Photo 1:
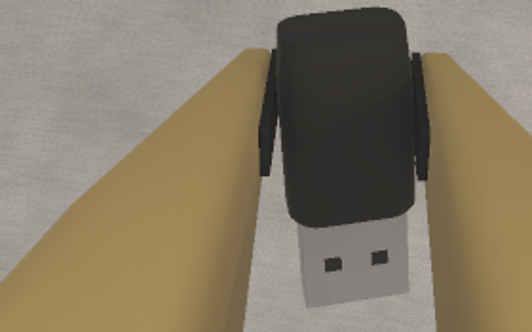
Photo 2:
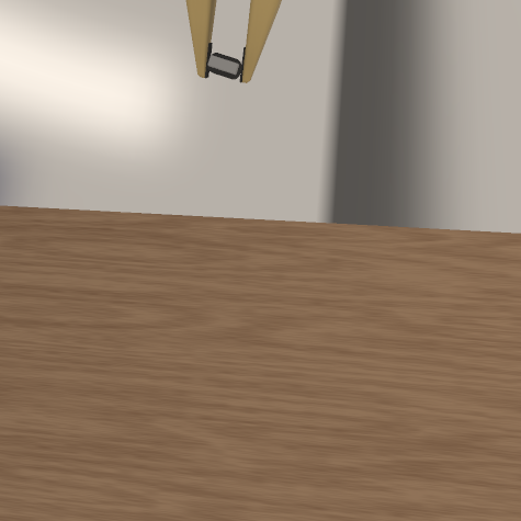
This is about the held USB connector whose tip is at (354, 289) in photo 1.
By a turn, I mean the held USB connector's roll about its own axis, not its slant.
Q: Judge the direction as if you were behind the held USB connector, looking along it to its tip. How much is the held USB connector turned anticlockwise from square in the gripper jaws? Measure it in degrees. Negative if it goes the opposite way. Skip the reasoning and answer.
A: 10.9

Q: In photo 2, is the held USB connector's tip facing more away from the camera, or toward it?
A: Toward
